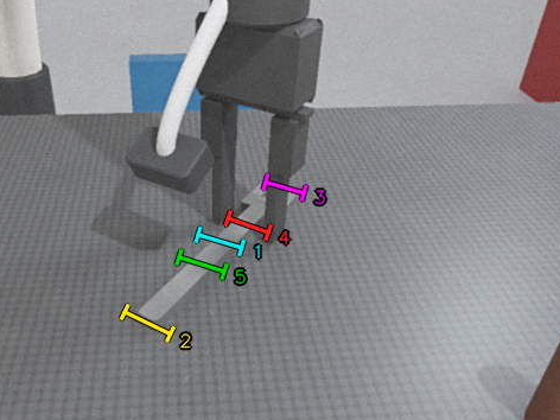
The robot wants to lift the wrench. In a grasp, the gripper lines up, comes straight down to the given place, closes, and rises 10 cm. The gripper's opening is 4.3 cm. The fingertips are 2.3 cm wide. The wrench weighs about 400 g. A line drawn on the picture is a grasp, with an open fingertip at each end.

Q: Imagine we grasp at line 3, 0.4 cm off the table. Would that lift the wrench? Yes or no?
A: No
